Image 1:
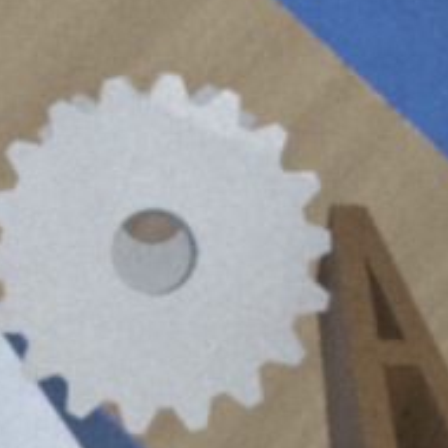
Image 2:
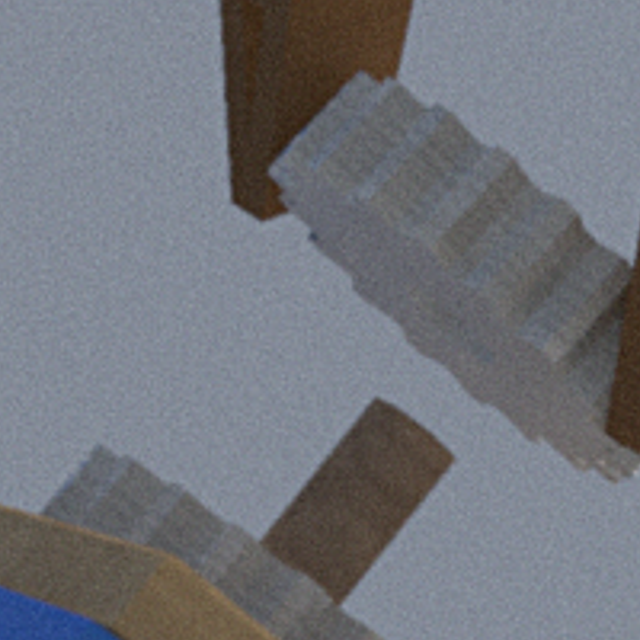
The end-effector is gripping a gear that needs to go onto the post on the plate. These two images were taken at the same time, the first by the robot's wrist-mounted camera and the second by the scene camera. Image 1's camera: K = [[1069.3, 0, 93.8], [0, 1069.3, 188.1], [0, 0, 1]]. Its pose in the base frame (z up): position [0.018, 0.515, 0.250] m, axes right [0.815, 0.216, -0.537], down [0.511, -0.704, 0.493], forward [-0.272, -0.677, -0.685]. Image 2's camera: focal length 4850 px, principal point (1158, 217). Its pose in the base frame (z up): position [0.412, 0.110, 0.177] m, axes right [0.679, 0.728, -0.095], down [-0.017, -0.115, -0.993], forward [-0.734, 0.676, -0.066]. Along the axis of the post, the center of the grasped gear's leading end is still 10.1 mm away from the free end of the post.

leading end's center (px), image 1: (150, 254)
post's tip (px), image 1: (151, 206)
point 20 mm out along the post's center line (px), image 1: (151, 202)
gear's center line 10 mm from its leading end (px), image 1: (153, 252)
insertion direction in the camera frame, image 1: [0.05, 0.05, 1.00]
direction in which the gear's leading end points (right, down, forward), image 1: [0.01, 0.08, 1.00]
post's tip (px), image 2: (414, 429)
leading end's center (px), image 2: (449, 324)
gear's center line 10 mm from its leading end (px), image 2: (512, 255)
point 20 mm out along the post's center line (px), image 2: (530, 284)
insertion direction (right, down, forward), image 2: [-0.58, 0.77, -0.28]
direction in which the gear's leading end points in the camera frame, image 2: [-0.62, 0.73, -0.29]
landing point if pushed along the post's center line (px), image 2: (390, 398)
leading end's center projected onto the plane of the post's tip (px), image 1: (150, 253)
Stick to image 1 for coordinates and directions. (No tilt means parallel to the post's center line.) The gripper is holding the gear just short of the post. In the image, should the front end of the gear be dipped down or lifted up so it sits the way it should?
up
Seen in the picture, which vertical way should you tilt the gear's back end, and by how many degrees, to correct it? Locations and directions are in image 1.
Down, 2°
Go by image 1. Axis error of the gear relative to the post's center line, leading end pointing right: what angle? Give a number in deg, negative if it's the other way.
-3
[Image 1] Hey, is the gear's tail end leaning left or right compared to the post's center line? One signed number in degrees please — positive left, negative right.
-3
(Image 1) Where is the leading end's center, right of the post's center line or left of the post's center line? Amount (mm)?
0.3 mm left
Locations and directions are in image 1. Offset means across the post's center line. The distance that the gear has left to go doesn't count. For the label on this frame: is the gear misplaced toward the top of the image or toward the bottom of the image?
Bottom
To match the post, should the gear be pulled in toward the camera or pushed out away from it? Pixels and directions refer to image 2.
Pushed out
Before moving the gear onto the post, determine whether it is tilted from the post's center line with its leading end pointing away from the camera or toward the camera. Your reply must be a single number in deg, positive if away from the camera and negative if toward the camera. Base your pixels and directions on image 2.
-1
